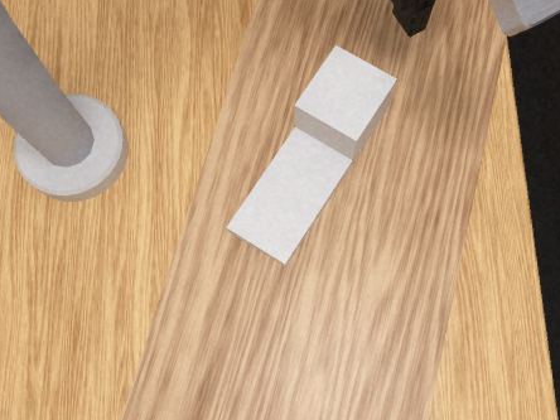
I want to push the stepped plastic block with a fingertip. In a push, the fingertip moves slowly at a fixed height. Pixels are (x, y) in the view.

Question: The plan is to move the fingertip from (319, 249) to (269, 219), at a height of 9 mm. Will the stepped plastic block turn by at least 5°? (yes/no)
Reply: yes
